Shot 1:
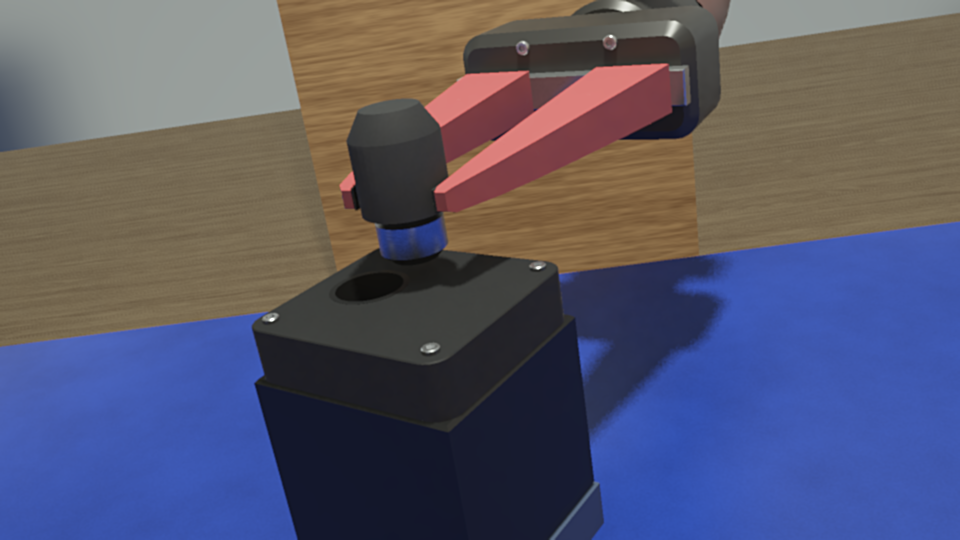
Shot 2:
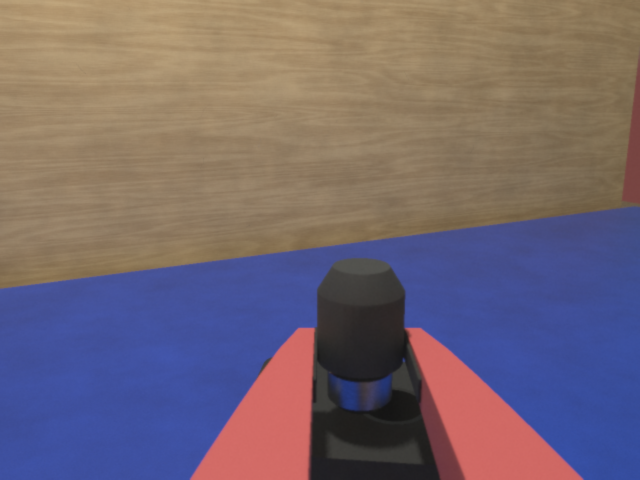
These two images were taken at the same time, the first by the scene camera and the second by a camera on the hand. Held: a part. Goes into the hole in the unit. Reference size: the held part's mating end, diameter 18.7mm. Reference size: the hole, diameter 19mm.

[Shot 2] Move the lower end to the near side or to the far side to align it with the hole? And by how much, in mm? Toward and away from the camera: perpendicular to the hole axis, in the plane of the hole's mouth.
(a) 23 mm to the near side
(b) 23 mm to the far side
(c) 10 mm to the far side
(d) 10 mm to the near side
c

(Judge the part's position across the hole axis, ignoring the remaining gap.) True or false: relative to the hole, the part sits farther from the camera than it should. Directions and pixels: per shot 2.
False

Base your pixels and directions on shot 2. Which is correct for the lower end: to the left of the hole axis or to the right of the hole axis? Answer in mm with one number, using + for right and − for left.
-10

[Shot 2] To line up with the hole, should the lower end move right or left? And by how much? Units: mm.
right, 10 mm

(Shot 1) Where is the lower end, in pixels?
[416, 256]

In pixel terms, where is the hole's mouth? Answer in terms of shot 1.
[369, 286]

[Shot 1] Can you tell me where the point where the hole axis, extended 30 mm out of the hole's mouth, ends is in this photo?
[347, 182]

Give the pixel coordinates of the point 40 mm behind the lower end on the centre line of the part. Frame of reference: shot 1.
[389, 112]

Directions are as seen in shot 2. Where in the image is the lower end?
[359, 402]

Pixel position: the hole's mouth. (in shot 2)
[392, 404]

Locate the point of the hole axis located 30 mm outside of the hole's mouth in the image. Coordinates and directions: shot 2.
[395, 313]

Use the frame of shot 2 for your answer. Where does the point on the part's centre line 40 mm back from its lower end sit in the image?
[361, 270]

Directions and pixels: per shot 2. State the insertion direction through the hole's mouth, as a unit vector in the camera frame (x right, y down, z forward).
[0.00, 0.98, 0.22]

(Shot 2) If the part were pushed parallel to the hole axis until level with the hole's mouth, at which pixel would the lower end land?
[359, 420]

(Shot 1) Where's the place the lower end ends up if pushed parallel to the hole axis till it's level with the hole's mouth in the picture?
[420, 275]
